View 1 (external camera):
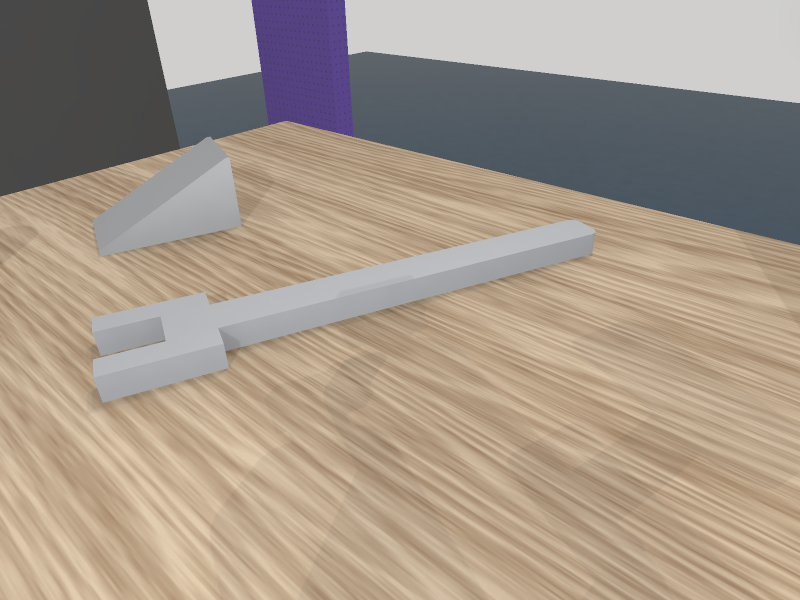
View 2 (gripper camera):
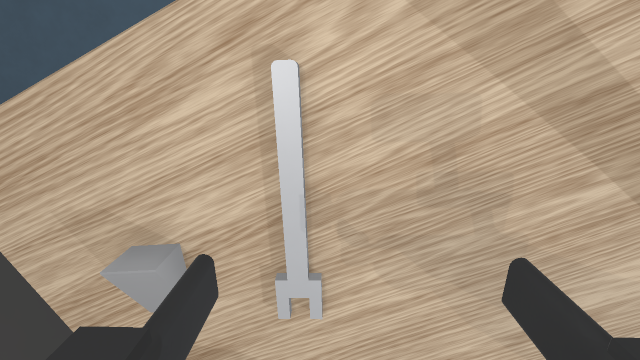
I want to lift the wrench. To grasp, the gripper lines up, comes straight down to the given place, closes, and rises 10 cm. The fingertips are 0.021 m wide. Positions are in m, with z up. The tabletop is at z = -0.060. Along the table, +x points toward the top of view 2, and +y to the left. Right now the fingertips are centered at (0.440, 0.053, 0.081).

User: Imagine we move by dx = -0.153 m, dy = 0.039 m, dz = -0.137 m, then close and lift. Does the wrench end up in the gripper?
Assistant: No.

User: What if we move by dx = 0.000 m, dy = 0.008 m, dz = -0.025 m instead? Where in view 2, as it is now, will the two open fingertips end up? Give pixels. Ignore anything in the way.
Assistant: (220, 240) and (452, 242)

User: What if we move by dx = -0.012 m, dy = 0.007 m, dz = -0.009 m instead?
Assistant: (211, 285) and (465, 289)
